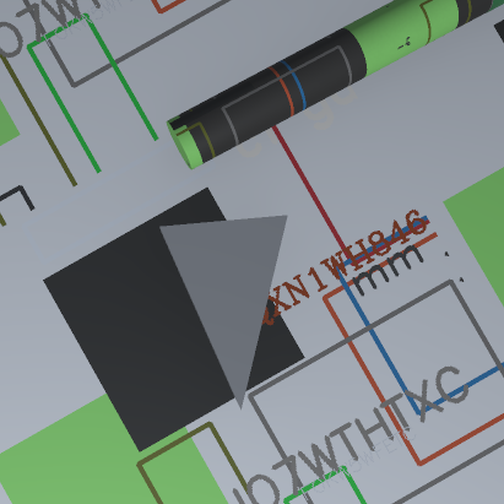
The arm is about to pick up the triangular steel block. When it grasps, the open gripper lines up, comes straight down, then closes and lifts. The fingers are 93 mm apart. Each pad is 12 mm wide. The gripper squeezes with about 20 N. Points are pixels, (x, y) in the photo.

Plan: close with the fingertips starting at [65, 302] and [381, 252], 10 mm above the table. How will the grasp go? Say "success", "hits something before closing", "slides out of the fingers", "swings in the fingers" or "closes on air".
success
